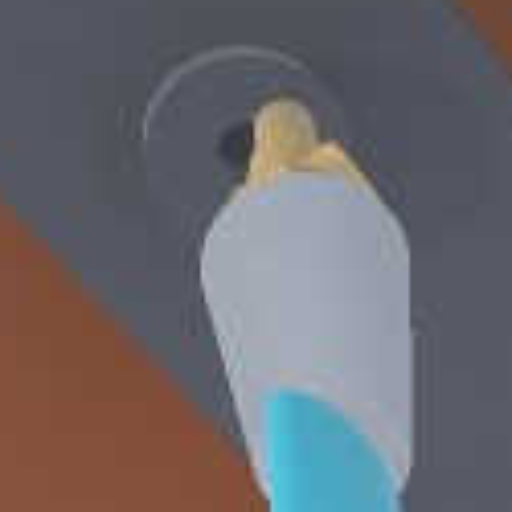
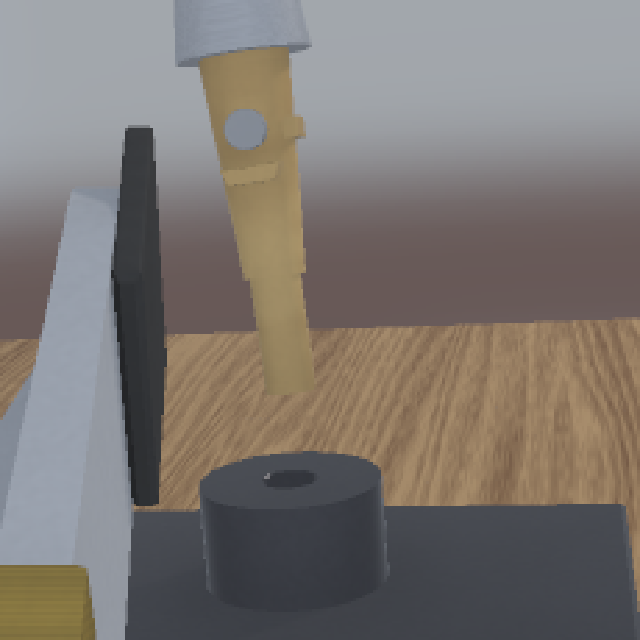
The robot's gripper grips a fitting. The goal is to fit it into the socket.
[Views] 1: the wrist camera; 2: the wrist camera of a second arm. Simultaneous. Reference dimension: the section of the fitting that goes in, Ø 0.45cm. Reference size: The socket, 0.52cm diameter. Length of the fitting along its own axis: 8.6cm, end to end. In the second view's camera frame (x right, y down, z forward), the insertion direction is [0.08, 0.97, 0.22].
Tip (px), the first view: (284, 127)
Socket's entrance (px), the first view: (248, 153)
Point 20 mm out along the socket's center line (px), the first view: (268, 193)
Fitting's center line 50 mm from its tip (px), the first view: (327, 425)
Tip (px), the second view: (291, 391)
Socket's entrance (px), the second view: (290, 478)
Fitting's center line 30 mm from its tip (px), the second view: (243, 56)
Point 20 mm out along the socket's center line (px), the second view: (273, 268)
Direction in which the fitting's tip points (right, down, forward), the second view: [0.14, 0.99, 0.07]
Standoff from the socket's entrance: 0.94 cm
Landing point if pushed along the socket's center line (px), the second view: (299, 491)
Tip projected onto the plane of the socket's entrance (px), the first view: (273, 113)
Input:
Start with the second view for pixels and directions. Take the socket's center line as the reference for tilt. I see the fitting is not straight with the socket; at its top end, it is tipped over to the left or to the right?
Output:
It is tipped to the left.
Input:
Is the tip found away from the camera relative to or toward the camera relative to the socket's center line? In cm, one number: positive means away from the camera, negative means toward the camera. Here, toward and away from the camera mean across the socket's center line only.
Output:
-0.40
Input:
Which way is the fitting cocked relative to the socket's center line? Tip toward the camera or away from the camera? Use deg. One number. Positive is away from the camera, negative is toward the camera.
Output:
-9
